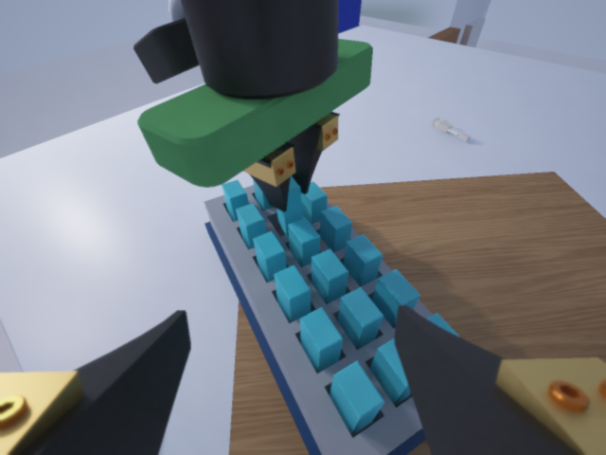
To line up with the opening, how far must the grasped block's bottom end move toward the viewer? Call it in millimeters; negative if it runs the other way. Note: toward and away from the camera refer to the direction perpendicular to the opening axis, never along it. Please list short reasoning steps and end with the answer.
Leading end at (291, 227), opening at (284, 222)
Gap along the axis ≈ 3.0 mm
Pushed straight in, it lands at (291, 230)
Its miss has a component of 8.9 px toward the viewer
Scale that way ≈ 0.87 px/mm
Offset = 8.9 / 0.87 = 10.2 mm
Answer: -10.2
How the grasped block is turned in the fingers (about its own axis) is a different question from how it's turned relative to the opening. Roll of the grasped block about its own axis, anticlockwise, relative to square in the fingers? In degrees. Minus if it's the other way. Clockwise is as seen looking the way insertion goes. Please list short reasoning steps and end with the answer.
Across its leading end, its midline runs from (283, 230) to (299, 225)
Square in the fingers, that would run from (286, 232) to (296, 223)
So it's rolled about 29° clockwise
Answer: -29
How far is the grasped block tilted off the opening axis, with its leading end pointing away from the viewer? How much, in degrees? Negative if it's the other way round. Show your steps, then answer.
If it were straight, the grasped block would be seen about 44° from end-on
It's seen about 50° from end-on
Its tail end leans 50 - 44 = 6° away from the viewer, so its leading end points toward the viewer
Answer: -6
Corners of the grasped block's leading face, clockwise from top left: (280, 223), (294, 218), (303, 232), (288, 238)
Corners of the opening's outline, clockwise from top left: (266, 216), (287, 208), (302, 227), (280, 236)
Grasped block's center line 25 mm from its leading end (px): (288, 202)
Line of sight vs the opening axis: 45°
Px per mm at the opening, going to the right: 1.2
